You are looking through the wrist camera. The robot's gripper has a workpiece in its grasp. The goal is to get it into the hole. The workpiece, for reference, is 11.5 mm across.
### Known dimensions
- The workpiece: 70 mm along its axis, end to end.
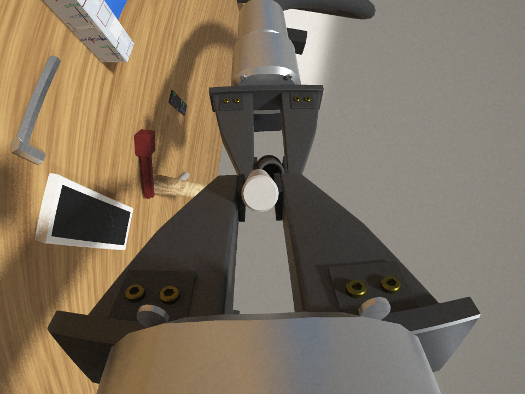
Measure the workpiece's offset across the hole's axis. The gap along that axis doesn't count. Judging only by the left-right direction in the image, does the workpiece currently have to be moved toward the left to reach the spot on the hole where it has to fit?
No
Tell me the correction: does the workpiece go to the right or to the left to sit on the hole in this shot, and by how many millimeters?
To the right, 7.7 millimeters
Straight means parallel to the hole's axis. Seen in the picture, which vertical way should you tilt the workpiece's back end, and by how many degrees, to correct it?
Down, 4°
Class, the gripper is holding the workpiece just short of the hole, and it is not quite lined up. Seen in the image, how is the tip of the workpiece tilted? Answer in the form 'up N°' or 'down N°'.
down 4°
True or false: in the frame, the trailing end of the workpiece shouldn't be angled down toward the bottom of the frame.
False
